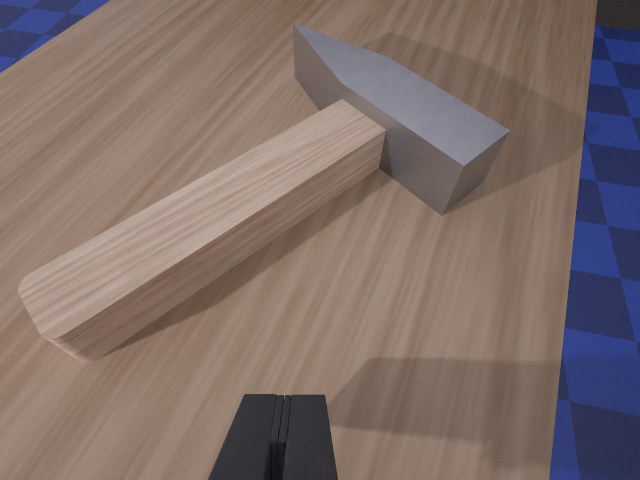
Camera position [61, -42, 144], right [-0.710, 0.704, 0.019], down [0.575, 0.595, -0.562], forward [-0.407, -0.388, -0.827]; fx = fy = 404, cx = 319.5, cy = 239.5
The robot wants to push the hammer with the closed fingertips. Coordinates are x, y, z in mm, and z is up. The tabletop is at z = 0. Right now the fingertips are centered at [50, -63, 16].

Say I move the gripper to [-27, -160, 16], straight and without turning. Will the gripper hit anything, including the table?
Yes.

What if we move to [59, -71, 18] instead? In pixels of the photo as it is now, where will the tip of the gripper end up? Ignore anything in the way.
[243, 421]

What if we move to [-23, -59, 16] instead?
[444, 276]

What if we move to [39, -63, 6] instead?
[311, 401]
